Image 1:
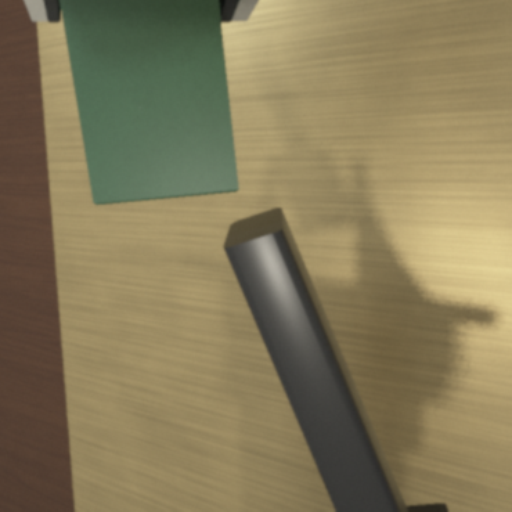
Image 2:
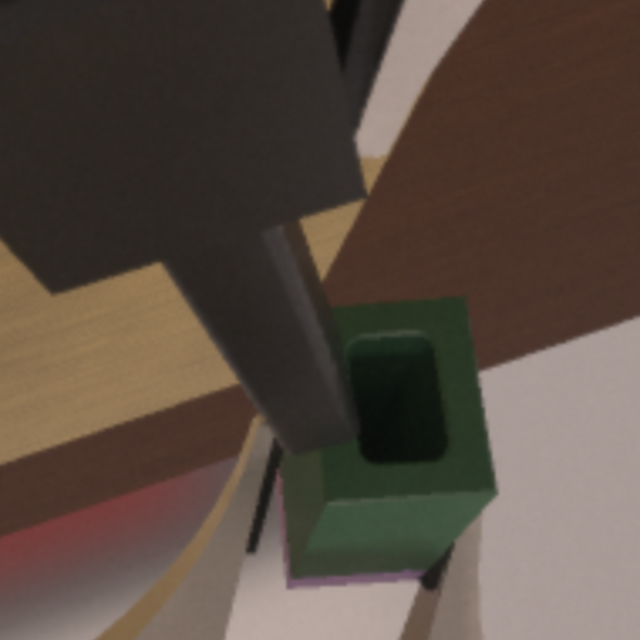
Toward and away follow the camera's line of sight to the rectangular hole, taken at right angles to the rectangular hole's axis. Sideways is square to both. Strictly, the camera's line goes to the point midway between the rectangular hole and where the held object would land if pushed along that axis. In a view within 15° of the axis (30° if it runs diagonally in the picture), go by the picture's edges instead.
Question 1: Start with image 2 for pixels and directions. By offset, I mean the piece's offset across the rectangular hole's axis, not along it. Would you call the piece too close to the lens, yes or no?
Yes

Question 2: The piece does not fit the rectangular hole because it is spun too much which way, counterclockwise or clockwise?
counterclockwise

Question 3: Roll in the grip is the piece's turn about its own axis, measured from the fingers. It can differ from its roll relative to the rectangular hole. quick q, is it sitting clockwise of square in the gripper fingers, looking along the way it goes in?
no

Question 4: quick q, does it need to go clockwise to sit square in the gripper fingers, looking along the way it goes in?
yes

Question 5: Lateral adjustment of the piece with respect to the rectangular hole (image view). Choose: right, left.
Right

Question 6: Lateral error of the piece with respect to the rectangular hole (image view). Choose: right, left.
Left

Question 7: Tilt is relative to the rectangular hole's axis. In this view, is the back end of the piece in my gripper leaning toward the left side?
Yes

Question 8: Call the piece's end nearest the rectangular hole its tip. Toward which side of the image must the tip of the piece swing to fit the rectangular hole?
Left

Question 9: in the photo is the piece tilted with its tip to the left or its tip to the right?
right

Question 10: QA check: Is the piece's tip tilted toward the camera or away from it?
The tip is tilted 11° away from the camera.

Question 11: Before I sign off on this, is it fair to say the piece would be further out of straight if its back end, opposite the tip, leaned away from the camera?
No
